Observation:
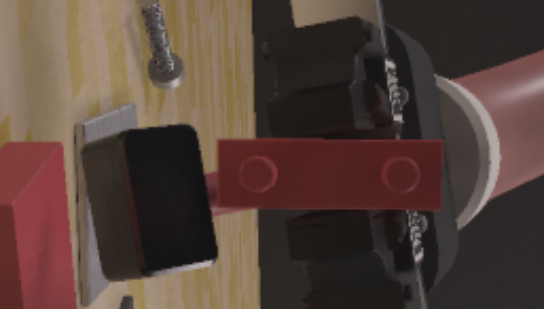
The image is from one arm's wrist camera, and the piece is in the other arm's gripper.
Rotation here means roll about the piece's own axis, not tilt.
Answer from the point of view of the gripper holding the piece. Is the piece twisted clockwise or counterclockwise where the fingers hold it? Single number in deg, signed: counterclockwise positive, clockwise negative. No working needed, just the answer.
10
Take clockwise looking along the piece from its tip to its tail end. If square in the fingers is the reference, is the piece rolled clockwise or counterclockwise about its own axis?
Clockwise
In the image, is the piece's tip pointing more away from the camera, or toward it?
Toward
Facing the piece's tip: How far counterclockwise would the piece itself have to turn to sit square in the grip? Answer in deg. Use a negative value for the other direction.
10
